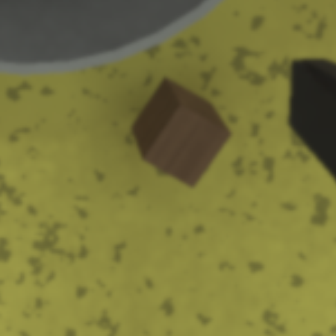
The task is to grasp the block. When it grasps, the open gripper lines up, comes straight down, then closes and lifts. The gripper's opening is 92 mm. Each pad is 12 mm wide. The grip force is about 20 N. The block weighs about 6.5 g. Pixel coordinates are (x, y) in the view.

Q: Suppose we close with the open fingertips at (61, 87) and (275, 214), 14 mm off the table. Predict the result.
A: It's held firmly, and lifts cleanly.
